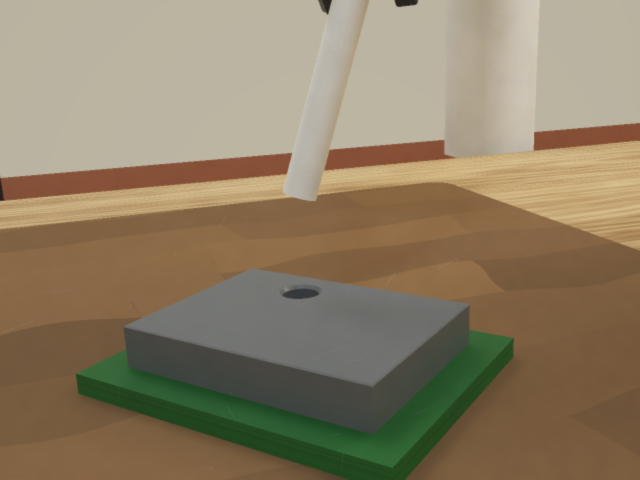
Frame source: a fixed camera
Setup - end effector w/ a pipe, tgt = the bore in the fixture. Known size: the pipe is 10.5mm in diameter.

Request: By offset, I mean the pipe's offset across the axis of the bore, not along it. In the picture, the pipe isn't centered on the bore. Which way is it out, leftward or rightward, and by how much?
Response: Rightward, 1 mm
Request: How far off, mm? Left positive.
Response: -1 mm
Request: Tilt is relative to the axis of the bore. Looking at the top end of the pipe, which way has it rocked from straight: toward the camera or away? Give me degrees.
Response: Away from the camera, 3.1°
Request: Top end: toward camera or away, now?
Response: away
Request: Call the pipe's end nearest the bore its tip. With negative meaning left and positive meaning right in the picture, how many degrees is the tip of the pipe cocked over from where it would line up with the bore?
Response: -17.3°
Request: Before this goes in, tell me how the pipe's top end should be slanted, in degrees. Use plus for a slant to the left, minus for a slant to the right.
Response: +17.3°
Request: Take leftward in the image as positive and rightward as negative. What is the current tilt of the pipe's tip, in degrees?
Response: 17.3°
